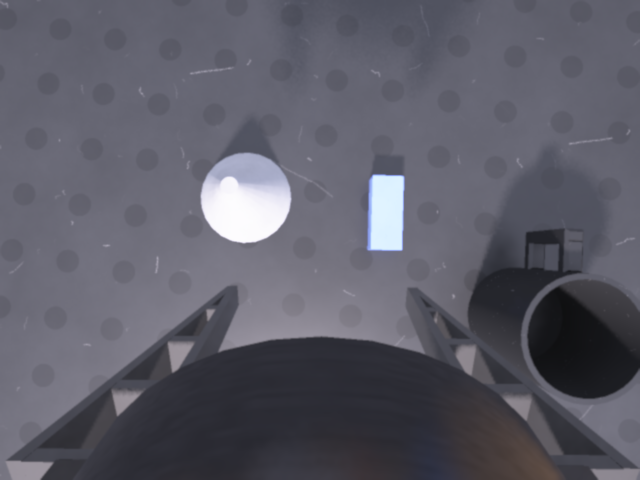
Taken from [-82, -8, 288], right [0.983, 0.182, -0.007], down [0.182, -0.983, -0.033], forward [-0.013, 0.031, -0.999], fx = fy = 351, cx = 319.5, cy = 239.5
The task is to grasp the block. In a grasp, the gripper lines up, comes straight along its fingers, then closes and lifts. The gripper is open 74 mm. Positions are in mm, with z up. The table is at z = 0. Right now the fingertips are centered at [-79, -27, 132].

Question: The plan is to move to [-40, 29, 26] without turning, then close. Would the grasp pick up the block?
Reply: No

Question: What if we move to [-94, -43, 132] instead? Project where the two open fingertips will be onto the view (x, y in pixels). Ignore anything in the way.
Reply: [198, 323] and [366, 325]

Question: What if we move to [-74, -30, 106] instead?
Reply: [258, 295] and [402, 296]

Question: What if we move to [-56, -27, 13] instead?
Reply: [303, 281] and [398, 282]

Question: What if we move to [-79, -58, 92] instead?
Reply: [245, 340] and [379, 342]

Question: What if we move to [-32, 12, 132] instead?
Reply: [357, 226] and [525, 227]

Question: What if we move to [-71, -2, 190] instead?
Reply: [234, 238] and [501, 240]

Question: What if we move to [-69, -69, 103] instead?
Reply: [254, 371] and [397, 372]

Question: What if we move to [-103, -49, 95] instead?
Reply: [203, 317] and [339, 319]
